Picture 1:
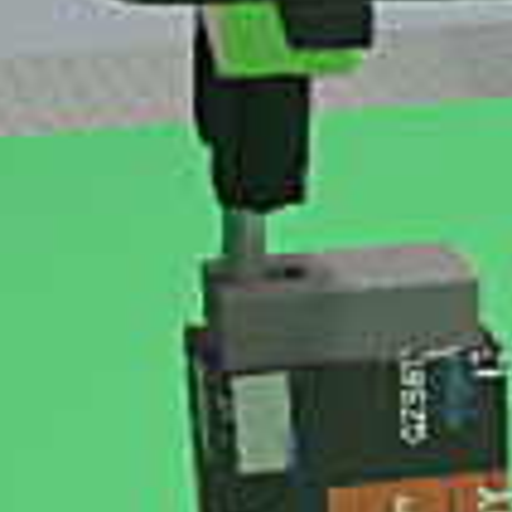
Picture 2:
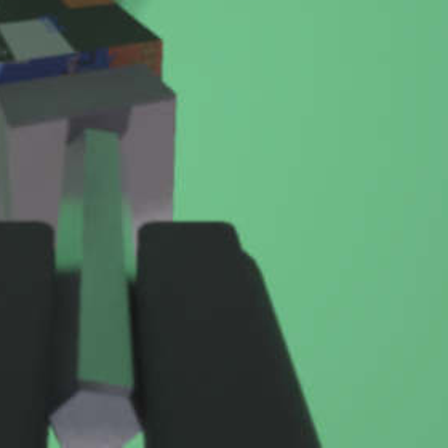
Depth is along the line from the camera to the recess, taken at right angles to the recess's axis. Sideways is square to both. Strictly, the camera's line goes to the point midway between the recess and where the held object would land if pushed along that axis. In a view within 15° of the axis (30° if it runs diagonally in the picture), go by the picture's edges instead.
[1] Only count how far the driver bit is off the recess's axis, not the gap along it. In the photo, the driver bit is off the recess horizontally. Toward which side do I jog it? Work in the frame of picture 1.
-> The right side
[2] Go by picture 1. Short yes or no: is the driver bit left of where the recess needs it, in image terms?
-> Yes
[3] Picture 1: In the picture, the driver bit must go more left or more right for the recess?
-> More right
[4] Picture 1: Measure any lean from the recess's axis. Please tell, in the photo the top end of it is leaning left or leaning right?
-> right
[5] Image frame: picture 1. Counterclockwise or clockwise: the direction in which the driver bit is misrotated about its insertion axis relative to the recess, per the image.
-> counterclockwise
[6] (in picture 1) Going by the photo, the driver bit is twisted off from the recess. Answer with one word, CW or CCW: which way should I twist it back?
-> CW
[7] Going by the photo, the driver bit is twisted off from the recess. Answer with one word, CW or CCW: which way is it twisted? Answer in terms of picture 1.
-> CCW
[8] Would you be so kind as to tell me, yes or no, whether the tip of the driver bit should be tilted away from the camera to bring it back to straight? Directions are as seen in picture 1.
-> No
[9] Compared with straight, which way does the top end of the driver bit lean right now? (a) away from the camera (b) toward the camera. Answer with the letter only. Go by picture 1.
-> b
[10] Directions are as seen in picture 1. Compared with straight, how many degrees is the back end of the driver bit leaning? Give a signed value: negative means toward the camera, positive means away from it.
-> -19°
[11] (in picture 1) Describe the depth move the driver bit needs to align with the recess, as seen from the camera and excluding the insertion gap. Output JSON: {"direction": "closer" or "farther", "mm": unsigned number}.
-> {"direction": "farther", "mm": 0.8}
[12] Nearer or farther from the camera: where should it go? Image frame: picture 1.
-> farther
